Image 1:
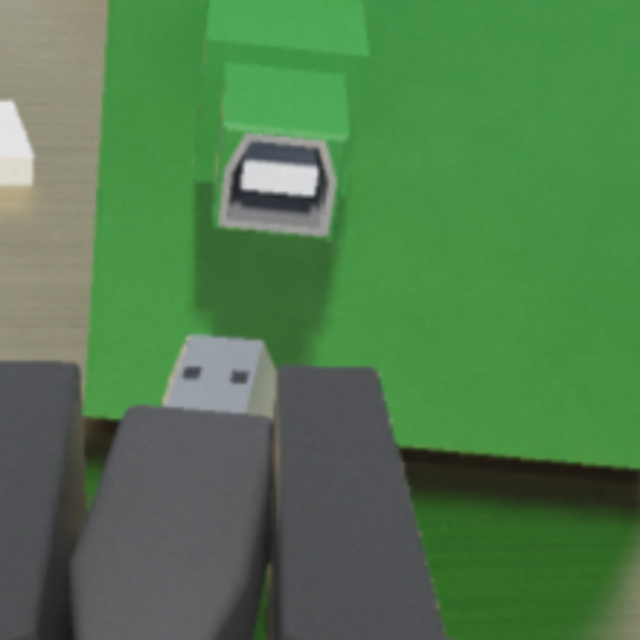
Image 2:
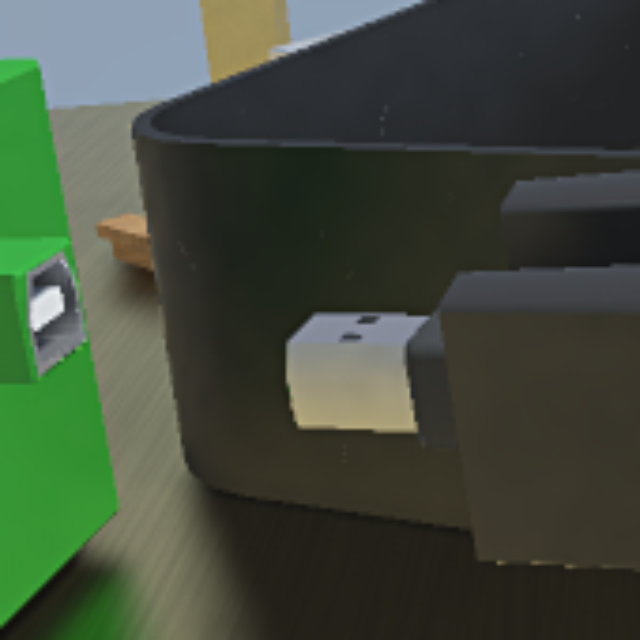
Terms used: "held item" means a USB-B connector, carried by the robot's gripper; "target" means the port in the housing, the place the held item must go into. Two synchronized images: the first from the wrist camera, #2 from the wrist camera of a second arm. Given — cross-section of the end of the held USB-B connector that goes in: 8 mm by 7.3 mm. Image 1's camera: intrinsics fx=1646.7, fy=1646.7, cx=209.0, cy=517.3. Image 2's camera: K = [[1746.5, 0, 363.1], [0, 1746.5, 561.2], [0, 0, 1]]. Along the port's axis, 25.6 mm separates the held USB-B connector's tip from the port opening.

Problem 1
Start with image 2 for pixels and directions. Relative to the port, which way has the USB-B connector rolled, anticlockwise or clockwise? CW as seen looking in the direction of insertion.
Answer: anticlockwise

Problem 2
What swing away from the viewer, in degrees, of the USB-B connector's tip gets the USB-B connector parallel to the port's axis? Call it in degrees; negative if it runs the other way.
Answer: -7

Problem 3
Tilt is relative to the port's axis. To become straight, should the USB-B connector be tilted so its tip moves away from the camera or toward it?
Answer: It should be tilted so its tip moves toward the camera.

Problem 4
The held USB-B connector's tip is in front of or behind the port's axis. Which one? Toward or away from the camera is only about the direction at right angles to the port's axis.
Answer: in front

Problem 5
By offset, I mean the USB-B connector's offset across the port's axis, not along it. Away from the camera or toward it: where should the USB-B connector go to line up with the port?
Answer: Away from it

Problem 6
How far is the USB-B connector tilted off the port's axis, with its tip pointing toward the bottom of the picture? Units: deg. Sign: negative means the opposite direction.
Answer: -1

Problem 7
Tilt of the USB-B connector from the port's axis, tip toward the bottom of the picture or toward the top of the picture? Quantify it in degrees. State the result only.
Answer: up, 1 degree

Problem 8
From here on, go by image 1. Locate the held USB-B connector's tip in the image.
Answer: (226, 377)

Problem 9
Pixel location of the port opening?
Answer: (279, 184)

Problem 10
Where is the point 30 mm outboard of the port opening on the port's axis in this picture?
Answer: (281, 374)

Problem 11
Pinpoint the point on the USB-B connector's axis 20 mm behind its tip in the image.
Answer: (183, 530)

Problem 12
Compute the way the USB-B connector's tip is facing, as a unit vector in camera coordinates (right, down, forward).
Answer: [0.15, -0.58, 0.80]

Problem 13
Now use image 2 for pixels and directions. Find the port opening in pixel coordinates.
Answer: (54, 310)

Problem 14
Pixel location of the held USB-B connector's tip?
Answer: (307, 366)

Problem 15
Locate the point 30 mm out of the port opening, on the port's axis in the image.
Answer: (365, 311)

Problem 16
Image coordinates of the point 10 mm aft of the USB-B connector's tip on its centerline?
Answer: (413, 370)

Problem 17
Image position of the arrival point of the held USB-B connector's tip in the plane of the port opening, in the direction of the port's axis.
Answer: (41, 362)

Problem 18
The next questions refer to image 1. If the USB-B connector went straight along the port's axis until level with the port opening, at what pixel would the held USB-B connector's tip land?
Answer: (231, 217)

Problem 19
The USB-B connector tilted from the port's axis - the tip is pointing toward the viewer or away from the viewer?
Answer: away

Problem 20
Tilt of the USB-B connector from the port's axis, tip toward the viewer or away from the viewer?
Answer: away

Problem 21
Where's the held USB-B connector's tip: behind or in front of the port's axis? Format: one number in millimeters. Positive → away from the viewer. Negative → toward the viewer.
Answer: 3.2

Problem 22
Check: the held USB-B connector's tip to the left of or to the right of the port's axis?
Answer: left

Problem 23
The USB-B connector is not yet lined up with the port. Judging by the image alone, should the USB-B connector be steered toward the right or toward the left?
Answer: Toward the right

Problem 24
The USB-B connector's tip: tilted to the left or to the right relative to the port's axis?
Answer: right
